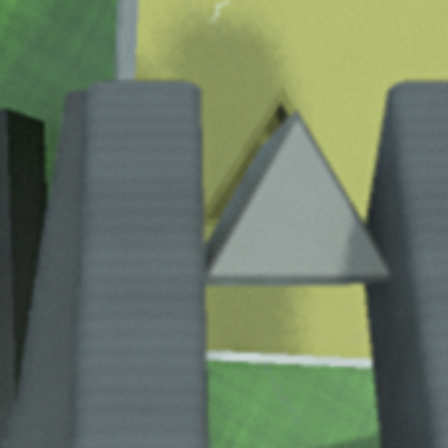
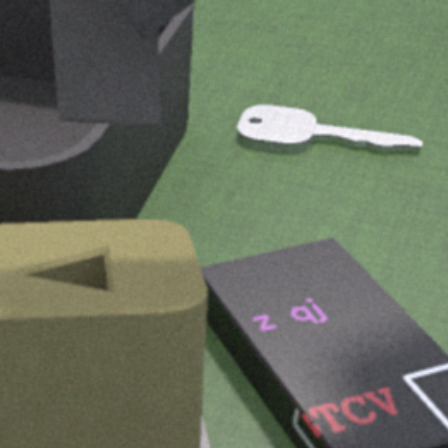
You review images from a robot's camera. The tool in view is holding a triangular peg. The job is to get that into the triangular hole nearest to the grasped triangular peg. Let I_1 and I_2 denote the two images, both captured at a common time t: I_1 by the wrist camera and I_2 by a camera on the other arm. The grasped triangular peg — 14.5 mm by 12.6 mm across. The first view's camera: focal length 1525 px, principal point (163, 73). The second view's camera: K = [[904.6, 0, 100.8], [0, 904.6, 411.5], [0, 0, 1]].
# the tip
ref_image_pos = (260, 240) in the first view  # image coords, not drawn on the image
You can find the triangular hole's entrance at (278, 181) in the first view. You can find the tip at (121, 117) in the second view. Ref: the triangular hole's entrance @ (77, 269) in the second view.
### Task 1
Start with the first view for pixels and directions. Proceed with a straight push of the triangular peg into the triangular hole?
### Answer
Not yet. Turn the triangular peg 2.8 deg clockwise, as seen from its rear end. Move the triangular peg 3.5 mm right and 6.6 mm up in the image. Then guide it straight in.
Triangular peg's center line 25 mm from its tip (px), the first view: (292, 225)
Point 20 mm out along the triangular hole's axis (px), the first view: (294, 169)
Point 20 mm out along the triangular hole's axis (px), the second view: (71, 134)
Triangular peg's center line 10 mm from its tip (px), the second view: (118, 37)
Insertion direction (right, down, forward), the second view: [0.02, 0.85, 0.53]
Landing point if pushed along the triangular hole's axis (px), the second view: (123, 275)
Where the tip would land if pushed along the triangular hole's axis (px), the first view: (246, 243)
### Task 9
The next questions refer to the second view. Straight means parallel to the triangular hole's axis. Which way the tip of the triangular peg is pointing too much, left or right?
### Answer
It points too much to the right.
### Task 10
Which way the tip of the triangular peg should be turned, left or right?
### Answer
It should be turned to the left.
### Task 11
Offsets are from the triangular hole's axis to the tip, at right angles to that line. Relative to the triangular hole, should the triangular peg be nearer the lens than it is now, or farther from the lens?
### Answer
Farther
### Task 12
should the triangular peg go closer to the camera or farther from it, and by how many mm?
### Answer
farther from the camera, 3.0 mm
